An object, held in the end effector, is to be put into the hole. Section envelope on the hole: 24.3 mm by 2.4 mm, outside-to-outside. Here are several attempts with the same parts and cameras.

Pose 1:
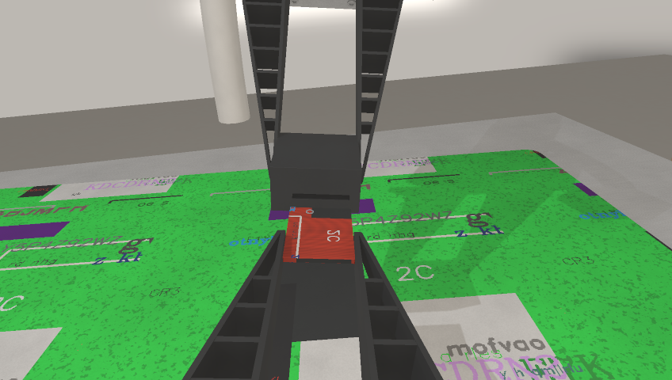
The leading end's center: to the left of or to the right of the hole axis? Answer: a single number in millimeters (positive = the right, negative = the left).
0.0
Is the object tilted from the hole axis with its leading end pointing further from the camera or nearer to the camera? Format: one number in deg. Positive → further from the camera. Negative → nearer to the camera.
0
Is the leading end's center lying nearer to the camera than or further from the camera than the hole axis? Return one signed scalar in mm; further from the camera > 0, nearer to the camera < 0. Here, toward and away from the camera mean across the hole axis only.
0.0
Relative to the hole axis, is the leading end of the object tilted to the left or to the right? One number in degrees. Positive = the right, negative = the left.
0
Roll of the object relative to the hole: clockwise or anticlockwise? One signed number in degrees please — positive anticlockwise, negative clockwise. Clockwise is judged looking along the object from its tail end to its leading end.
0
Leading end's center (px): (320, 209)
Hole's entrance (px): (320, 196)

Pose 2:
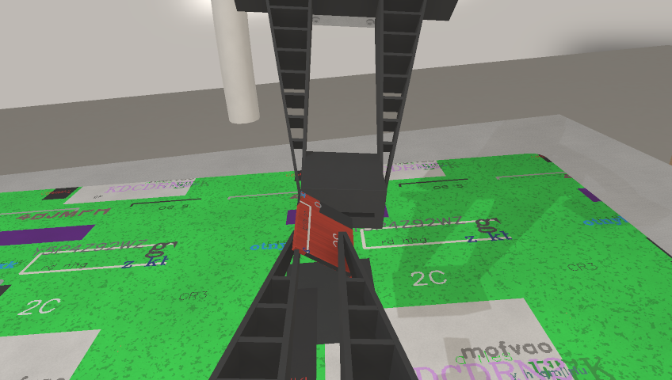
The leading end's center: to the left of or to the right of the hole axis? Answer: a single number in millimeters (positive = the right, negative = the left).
-9.4
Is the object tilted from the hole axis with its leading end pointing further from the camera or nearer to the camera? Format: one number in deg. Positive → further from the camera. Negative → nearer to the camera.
-3
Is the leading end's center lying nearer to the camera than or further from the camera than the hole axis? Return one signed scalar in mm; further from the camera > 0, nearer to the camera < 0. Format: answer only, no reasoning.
-16.9
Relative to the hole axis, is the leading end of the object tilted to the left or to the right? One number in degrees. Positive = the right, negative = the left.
0
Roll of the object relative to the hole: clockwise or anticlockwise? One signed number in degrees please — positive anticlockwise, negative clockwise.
-31
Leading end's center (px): (325, 206)
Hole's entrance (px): (348, 214)

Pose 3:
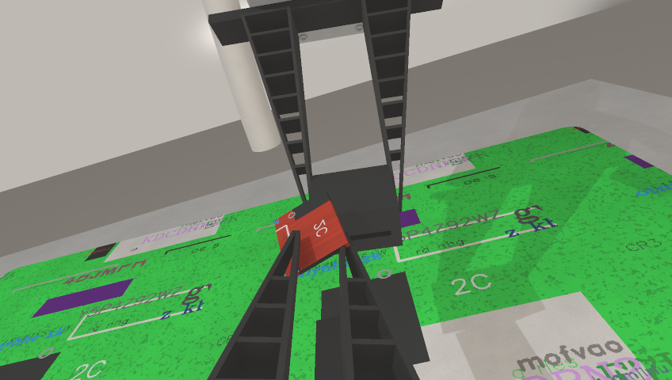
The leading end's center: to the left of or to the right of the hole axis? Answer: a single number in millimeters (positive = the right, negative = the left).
-25.1
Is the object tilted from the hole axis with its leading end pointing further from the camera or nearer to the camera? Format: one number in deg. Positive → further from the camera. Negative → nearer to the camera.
-6
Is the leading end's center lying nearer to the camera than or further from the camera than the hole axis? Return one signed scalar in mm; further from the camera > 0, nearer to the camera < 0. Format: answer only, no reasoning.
-17.4
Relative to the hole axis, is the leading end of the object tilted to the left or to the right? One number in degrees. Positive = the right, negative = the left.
-14
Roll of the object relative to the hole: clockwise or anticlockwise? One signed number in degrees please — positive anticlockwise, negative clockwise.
20
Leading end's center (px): (300, 206)
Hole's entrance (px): (362, 236)

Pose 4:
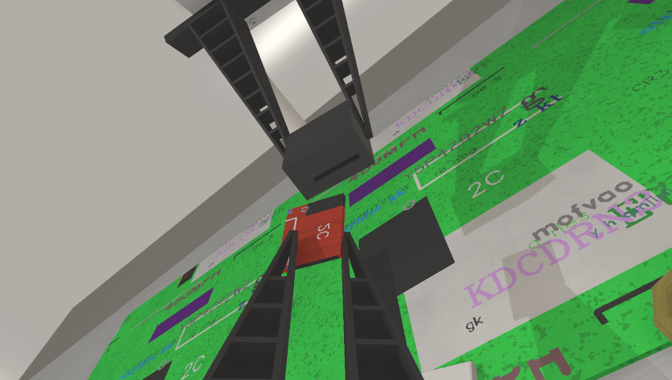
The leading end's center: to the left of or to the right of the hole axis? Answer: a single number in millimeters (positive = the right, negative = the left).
-8.8
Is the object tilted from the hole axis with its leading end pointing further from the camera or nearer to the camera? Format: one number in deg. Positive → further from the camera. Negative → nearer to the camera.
-8
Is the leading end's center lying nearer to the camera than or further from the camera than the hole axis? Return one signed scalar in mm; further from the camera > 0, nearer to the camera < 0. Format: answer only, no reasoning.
-0.8
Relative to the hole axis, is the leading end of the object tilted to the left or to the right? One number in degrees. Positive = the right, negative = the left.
4
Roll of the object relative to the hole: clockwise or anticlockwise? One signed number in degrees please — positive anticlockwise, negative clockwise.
-8
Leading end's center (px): (316, 203)
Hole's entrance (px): (336, 168)

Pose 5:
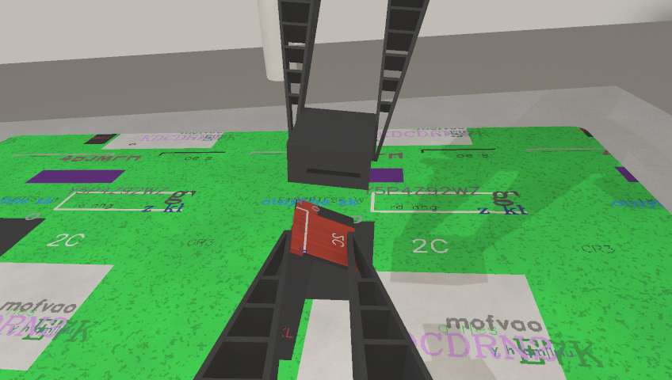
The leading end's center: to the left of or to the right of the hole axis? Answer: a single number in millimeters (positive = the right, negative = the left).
0.1
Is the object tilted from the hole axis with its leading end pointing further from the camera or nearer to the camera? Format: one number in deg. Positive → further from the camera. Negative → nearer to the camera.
8
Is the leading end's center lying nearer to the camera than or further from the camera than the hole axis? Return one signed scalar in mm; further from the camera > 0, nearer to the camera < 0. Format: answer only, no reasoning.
0.0
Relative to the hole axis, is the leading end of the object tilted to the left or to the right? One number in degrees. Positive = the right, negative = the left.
-7
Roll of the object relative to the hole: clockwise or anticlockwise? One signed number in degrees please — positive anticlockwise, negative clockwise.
-21
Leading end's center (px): (324, 210)
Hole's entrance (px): (333, 173)
